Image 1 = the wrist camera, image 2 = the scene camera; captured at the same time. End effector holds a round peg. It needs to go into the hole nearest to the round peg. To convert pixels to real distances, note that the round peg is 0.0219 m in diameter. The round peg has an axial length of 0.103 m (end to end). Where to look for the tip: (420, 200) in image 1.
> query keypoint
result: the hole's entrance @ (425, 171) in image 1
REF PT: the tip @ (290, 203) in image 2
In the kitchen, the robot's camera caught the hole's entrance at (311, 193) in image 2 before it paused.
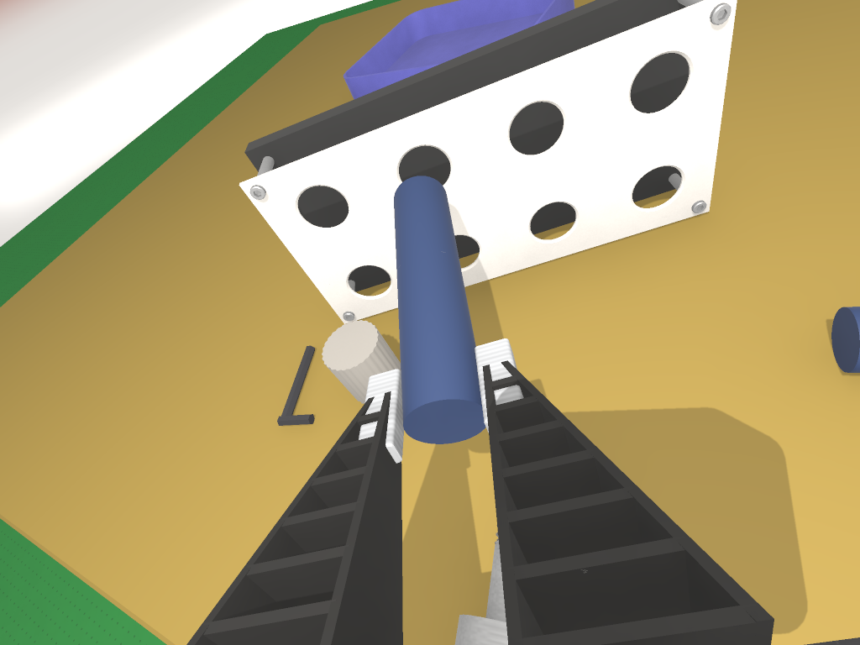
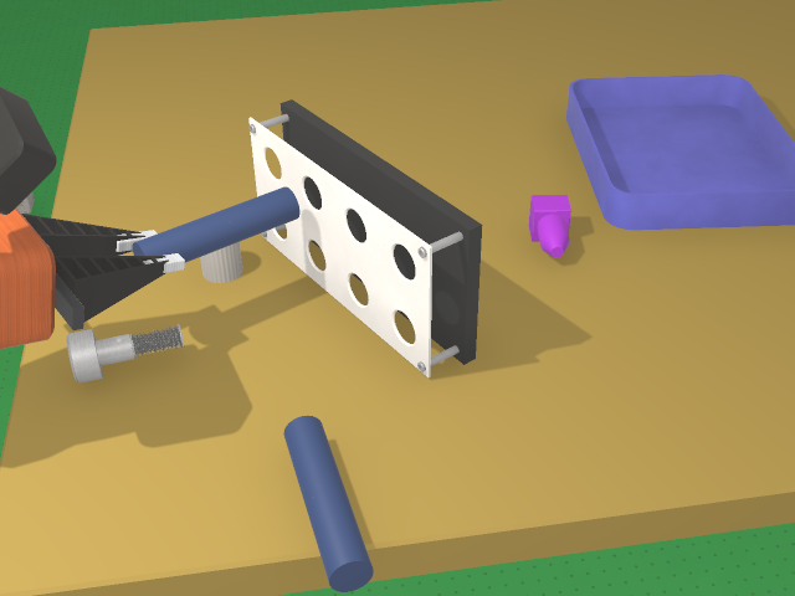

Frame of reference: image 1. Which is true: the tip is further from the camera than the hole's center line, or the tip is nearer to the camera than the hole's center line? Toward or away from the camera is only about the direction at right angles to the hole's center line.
further

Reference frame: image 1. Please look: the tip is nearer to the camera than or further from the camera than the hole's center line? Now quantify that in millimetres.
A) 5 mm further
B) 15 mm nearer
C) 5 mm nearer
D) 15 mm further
A

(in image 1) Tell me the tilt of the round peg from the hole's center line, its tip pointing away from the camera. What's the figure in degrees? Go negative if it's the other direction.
0

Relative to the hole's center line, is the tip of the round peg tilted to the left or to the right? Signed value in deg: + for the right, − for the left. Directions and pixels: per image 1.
0

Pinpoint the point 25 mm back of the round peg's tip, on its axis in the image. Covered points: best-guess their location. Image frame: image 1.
(424, 236)

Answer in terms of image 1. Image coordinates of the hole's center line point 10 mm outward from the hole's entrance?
(426, 184)

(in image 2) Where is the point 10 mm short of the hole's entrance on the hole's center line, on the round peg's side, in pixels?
(298, 199)

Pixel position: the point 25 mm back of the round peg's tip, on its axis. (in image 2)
(256, 216)

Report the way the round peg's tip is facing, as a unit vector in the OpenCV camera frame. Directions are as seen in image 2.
[0.80, -0.37, 0.47]

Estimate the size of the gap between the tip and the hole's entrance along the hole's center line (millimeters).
13

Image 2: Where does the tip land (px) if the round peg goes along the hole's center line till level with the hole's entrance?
(308, 196)

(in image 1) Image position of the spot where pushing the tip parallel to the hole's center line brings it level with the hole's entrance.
(418, 183)

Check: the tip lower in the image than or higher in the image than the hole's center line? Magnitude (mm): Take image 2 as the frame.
1 mm lower

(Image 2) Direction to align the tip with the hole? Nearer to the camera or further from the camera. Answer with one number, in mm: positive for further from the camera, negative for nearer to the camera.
-6

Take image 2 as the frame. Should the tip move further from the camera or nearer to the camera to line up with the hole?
nearer
